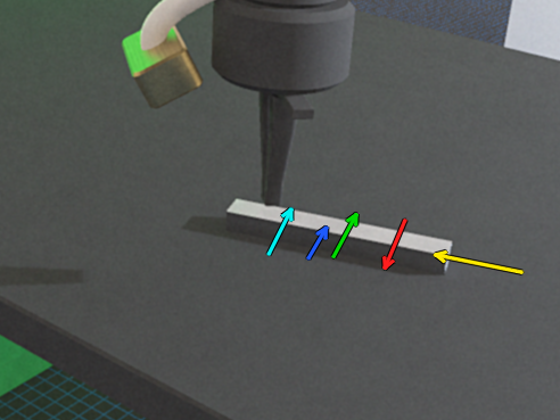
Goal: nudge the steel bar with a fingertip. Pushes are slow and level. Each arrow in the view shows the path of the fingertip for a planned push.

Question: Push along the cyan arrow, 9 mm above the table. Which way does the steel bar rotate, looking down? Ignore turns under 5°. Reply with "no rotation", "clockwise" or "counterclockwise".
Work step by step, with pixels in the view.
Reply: The push goes from (268, 253) to (291, 209).
In the view, it goes mostly up.
The center of mass is at (336, 235).
The push's line passes left of the center of mass.
Pushing up, left of the center of mass, turns it clockwise.
Answer: clockwise
